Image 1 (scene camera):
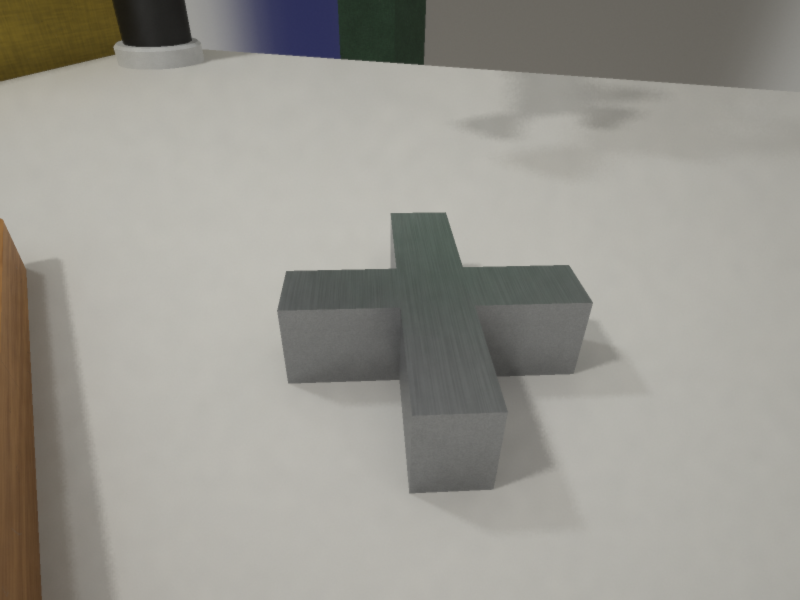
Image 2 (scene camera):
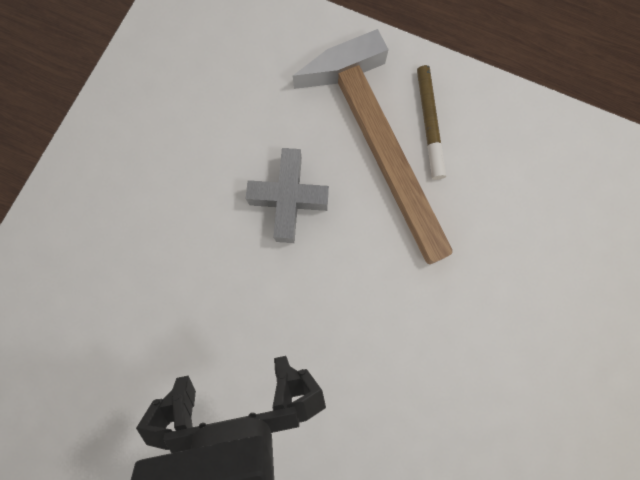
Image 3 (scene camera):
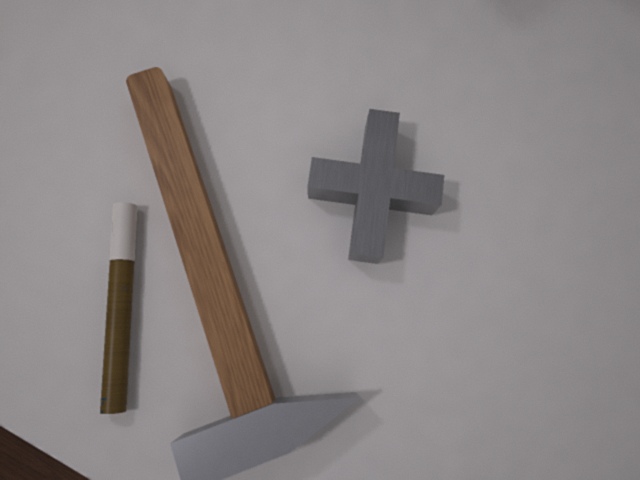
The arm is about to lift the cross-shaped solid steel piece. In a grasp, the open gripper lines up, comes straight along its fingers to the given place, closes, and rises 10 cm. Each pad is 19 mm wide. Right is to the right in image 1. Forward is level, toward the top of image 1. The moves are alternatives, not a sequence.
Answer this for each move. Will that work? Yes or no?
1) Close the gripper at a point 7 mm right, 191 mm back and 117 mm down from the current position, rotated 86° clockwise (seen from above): No
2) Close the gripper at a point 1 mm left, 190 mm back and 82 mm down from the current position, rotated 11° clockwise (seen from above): No
